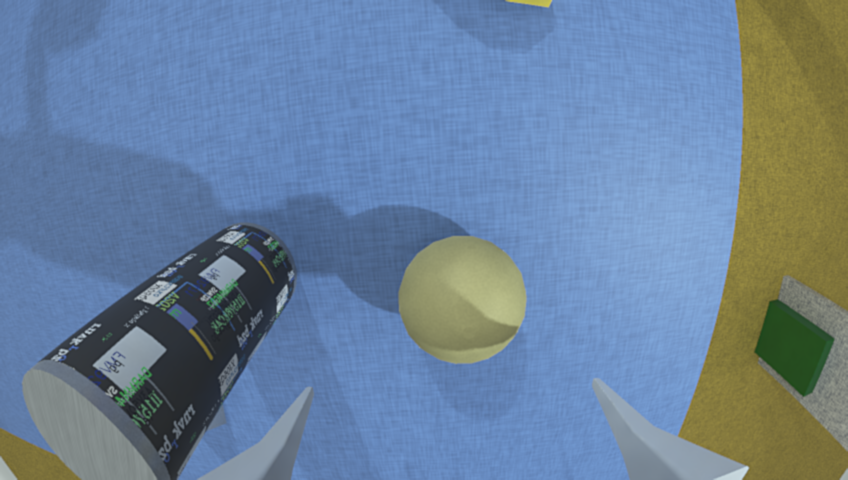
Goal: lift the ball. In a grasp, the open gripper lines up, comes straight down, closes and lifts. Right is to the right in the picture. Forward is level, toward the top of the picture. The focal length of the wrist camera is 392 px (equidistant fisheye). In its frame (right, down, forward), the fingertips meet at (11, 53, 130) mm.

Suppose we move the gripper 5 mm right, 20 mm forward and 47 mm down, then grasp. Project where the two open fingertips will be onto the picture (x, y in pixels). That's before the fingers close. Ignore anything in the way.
(345, 287) and (573, 282)

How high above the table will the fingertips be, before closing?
27 mm

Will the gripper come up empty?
No.

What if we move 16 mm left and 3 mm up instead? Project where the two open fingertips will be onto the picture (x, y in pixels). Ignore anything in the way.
(269, 391) and (553, 390)

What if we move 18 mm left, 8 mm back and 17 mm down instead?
(283, 376) and (533, 375)

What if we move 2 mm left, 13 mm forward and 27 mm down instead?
(318, 322) and (570, 317)

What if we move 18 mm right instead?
(361, 393) and (632, 376)
